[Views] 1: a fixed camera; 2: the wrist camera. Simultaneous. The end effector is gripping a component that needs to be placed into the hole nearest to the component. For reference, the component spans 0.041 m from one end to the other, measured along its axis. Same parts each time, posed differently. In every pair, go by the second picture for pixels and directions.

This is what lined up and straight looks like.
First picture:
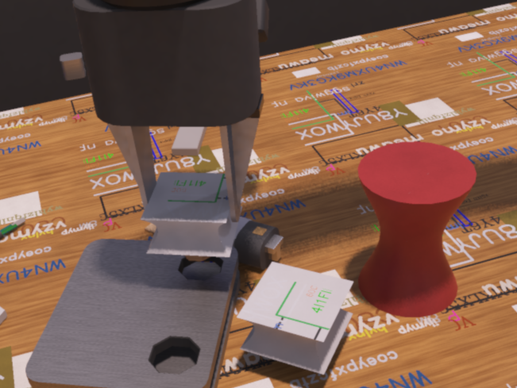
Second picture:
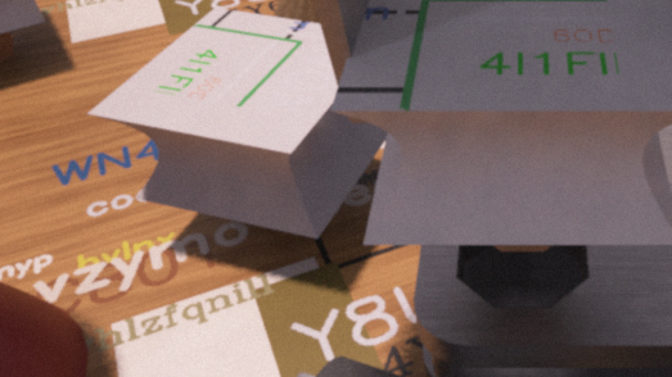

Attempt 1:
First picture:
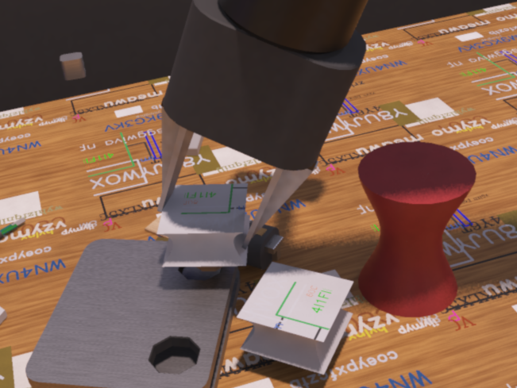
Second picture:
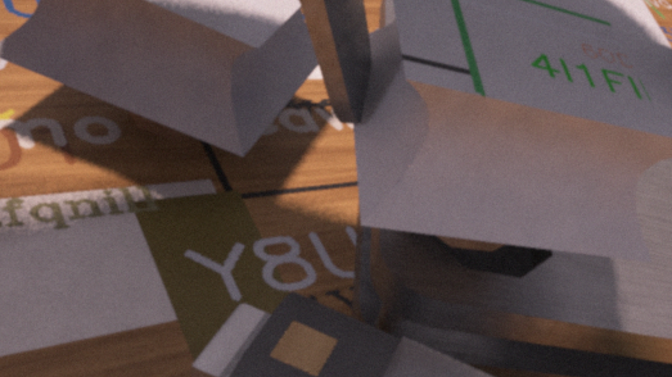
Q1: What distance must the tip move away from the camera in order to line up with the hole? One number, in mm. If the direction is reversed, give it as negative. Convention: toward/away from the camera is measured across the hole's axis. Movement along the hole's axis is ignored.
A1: 3.5

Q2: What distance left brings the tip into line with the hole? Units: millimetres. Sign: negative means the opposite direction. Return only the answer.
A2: -5.2

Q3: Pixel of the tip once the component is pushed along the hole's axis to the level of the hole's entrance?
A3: [458, 222]

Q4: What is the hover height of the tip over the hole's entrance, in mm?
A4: 2.9

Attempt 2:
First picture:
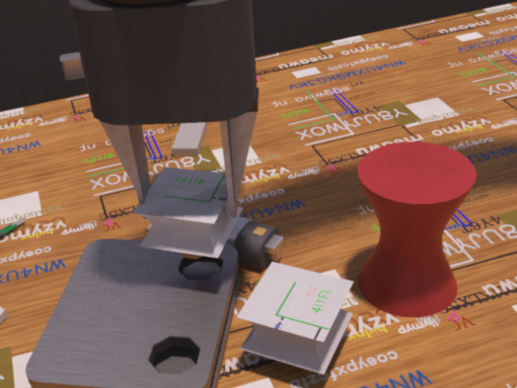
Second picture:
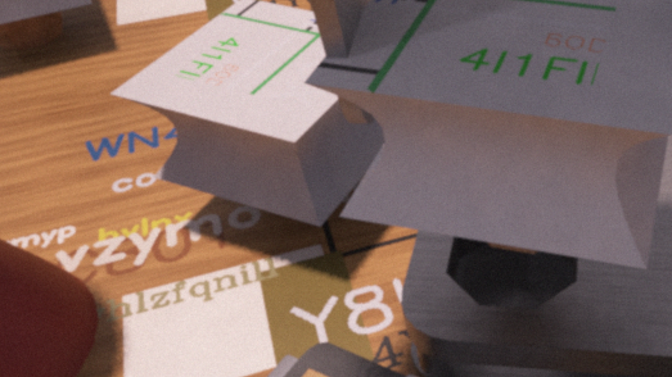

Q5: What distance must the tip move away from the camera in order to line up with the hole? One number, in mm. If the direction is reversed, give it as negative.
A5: 1.0

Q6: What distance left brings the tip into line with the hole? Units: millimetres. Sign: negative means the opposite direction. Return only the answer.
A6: 2.2

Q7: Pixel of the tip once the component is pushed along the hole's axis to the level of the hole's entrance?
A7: [524, 261]

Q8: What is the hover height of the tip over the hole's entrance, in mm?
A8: 13.2

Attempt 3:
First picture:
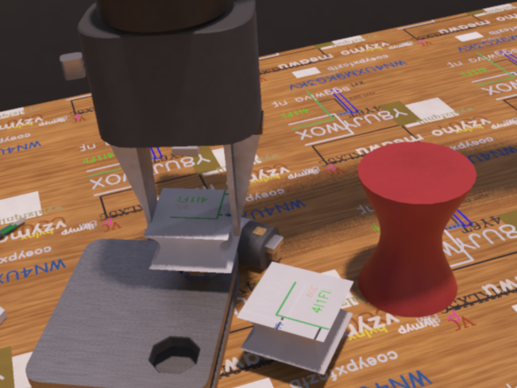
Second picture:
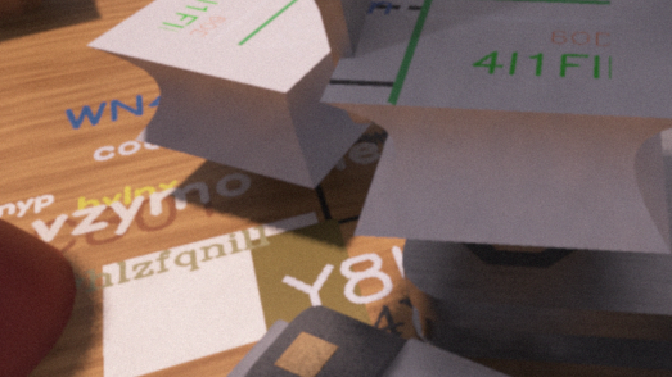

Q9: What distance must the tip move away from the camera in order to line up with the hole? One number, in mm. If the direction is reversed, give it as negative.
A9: -0.1

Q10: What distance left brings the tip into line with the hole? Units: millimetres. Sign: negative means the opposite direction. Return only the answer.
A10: 0.1

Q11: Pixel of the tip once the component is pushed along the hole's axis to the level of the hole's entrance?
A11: [523, 215]

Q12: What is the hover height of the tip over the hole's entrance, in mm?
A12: 0.2

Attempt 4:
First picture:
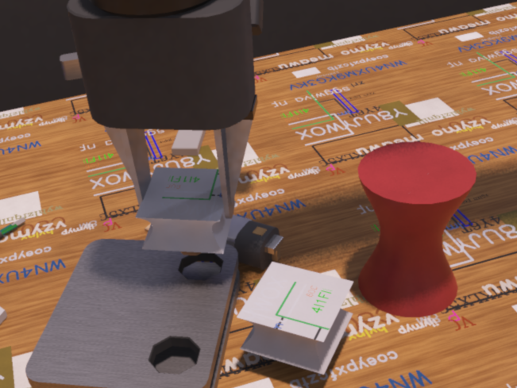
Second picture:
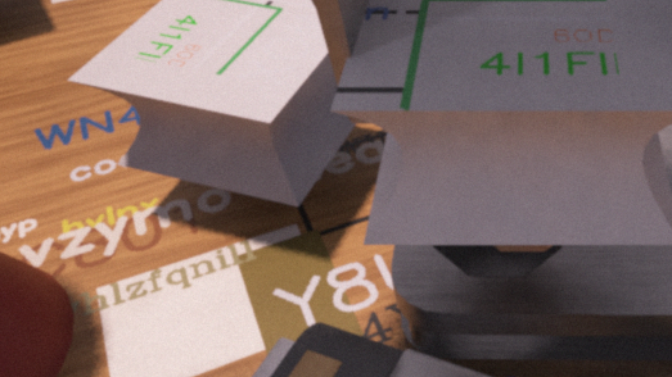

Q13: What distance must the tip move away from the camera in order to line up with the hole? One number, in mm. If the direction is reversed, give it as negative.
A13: 6.8

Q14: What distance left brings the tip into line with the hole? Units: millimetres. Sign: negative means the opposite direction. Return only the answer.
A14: 5.0

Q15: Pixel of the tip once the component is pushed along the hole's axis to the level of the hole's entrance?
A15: [522, 251]

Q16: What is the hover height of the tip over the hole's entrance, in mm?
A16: 11.0

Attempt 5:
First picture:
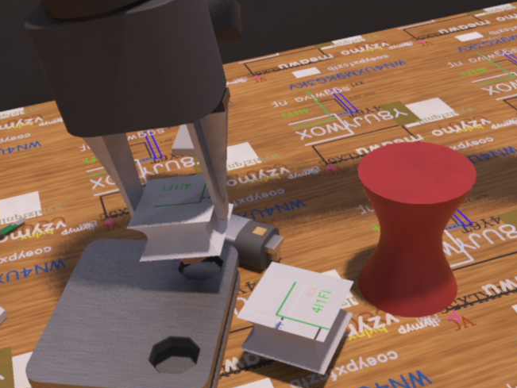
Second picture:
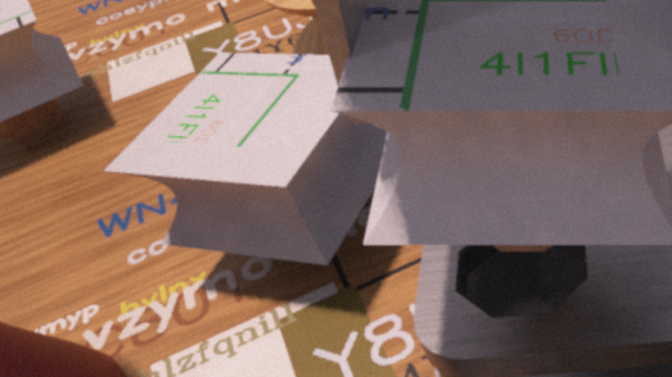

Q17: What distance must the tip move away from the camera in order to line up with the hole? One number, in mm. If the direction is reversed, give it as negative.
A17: -1.9

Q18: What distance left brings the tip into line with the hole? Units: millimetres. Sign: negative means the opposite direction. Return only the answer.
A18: 2.5

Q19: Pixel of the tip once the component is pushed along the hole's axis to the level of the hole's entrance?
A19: [531, 255]

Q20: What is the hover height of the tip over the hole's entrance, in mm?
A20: 11.6
